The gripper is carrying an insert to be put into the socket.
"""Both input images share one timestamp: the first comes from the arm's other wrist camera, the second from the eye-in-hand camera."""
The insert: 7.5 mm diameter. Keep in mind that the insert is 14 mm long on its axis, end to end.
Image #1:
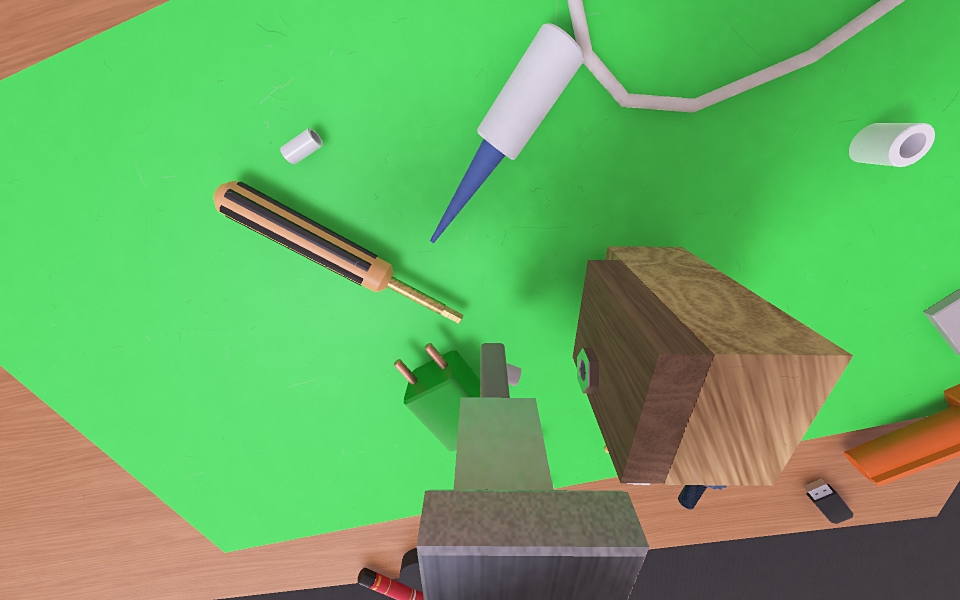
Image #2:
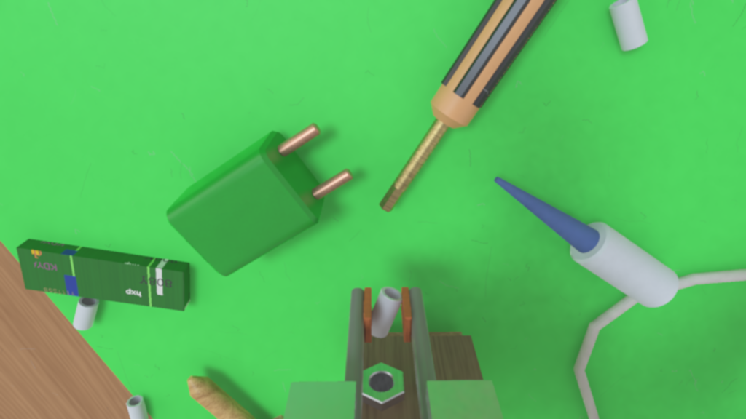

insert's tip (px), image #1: [517, 376]
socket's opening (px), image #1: [582, 370]
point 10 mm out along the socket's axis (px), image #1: [557, 370]
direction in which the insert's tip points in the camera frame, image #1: [0.93, 0.35, 0.10]
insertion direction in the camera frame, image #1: [1.00, 0.01, 0.00]
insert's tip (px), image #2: [376, 329]
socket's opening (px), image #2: [381, 381]
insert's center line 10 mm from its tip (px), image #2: [387, 304]
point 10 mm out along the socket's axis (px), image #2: [381, 360]
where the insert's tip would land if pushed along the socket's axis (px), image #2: [377, 386]
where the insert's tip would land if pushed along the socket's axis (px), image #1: [583, 377]
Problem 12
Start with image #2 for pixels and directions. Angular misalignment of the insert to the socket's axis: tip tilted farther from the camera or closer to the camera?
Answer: closer
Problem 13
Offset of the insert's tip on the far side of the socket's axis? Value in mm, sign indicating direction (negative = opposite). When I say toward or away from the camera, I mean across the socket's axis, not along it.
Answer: -2
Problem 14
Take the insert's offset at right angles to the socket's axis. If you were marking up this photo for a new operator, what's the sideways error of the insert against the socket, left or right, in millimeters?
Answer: Left, 1 mm
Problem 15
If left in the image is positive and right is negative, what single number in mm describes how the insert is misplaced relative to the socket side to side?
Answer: +1 mm
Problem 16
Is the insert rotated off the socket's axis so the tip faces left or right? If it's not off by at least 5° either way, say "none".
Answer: left
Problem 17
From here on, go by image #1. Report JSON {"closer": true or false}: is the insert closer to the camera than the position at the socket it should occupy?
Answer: {"closer": true}
